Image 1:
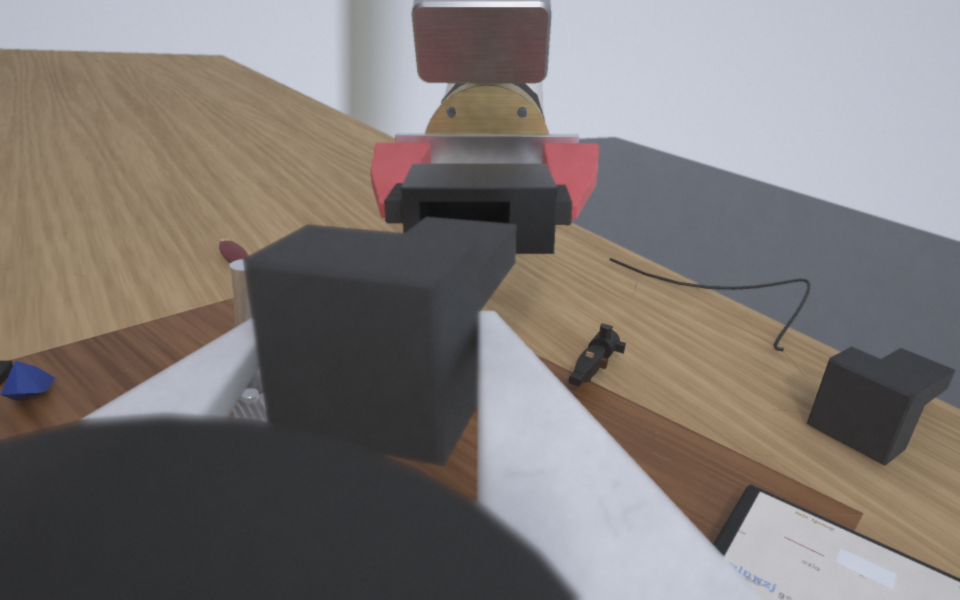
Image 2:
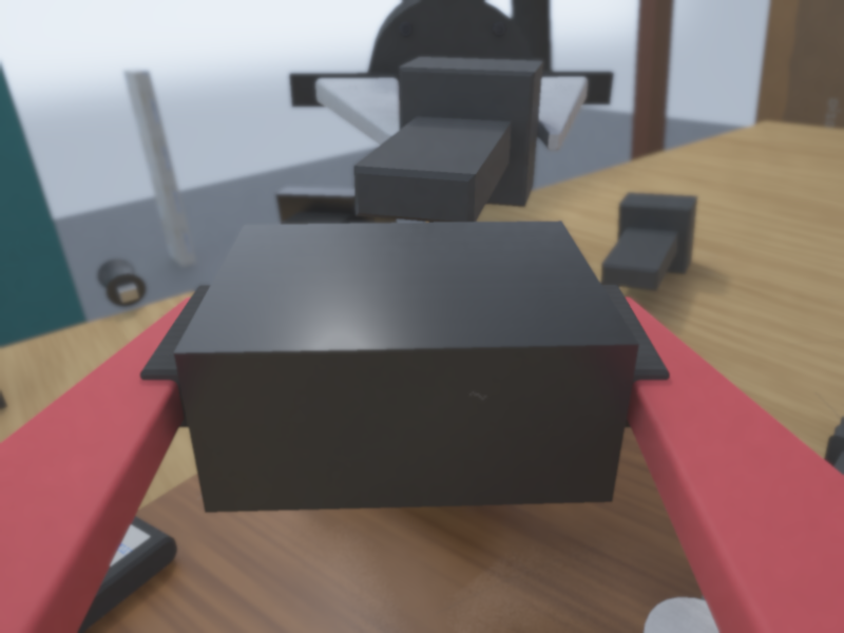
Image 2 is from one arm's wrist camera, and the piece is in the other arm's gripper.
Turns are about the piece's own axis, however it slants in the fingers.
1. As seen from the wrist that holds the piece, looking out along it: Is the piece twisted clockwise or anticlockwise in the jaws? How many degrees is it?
0 deg
